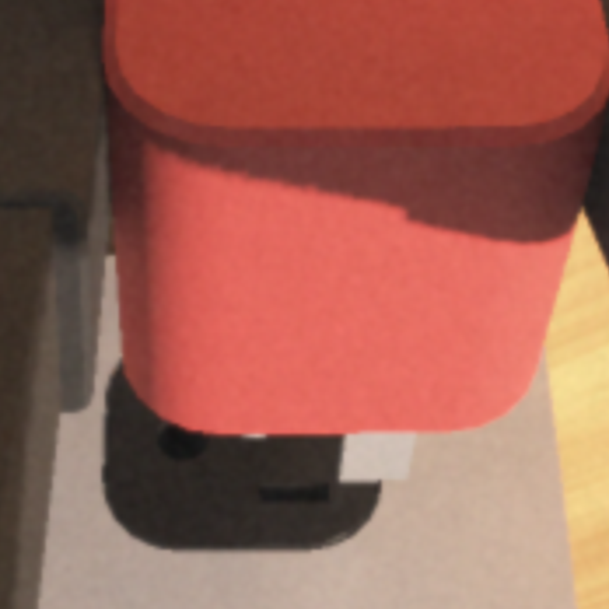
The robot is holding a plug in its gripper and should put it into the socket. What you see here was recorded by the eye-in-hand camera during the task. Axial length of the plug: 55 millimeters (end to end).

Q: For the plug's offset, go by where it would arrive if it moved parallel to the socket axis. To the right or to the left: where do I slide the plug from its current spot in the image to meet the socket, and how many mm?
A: To the left, 7.0 mm
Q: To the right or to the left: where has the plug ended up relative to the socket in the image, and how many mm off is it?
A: To the right, 7.0 mm
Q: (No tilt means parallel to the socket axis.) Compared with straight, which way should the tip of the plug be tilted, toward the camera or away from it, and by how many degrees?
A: Away from the camera, 3°
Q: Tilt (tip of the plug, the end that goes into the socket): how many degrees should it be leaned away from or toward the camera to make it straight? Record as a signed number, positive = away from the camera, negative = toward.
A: 3°
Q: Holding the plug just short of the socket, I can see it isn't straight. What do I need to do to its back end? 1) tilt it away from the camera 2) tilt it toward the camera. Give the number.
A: 2
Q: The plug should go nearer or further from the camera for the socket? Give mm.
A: Further, 2.0 mm.
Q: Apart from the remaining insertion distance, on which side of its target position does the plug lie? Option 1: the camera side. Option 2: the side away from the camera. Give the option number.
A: 1
